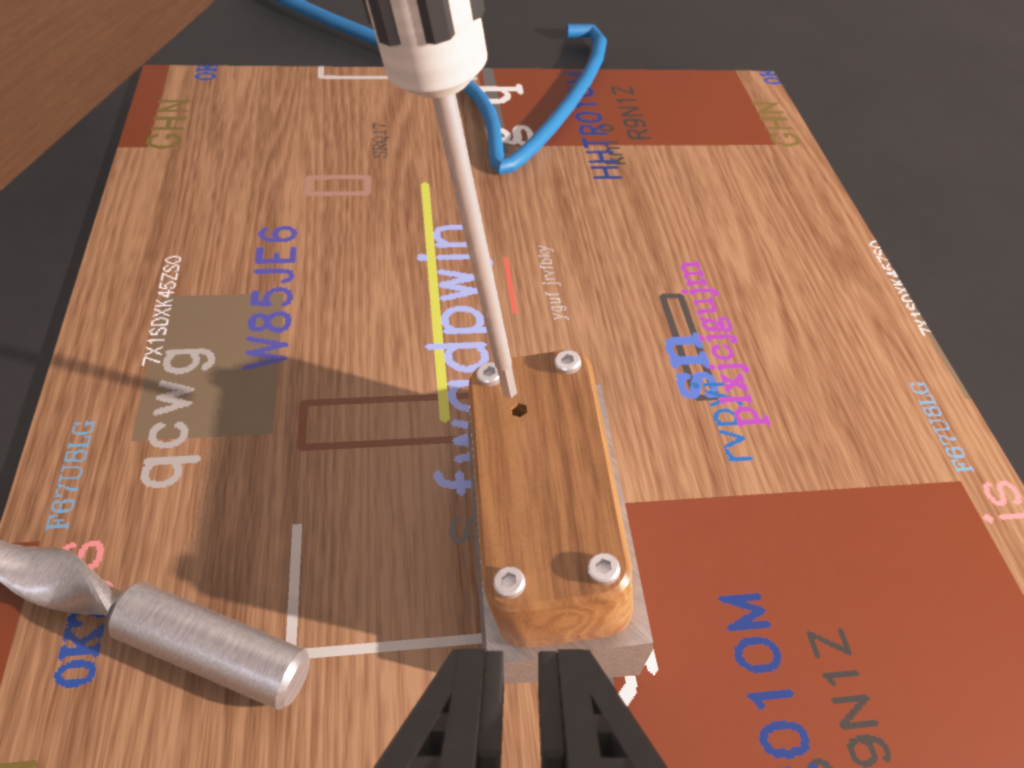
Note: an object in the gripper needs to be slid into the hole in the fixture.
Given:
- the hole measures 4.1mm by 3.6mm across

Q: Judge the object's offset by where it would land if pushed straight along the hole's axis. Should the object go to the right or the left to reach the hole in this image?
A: The right
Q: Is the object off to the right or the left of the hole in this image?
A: The left
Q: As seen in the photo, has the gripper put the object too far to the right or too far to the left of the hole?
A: It has put it too far to the left.
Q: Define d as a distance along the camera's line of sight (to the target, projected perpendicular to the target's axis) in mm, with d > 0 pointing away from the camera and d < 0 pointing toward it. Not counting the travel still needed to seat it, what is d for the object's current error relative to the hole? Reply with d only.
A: 1.3
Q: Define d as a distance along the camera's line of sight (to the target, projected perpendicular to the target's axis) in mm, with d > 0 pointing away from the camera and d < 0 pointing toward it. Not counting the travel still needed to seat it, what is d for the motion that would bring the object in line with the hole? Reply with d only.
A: -1.3
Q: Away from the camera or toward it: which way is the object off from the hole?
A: away
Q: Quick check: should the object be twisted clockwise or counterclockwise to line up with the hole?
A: clockwise
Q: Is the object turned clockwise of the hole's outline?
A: No.
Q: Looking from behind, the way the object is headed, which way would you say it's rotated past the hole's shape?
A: Counterclockwise.
